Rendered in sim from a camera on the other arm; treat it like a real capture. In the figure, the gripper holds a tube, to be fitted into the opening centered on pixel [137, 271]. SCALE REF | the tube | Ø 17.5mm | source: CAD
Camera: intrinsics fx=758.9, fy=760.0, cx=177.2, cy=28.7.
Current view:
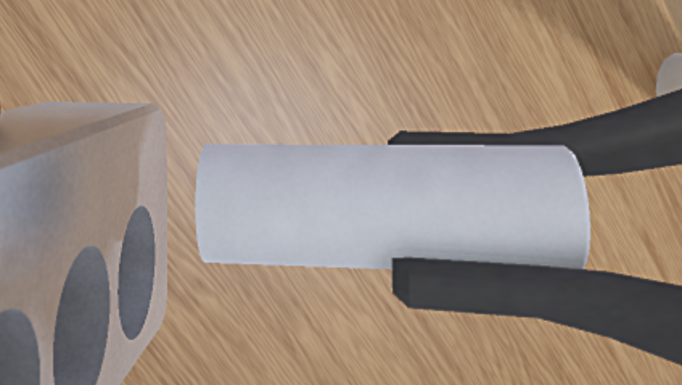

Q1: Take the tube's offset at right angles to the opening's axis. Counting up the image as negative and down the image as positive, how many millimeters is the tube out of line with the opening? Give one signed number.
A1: -11.2 mm

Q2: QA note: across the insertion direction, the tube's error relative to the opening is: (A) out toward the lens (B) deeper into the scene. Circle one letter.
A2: A

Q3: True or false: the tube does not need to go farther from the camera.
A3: False

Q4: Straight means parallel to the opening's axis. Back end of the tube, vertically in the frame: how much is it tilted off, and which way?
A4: 2°, up

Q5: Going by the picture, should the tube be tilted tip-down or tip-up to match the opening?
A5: tip-up
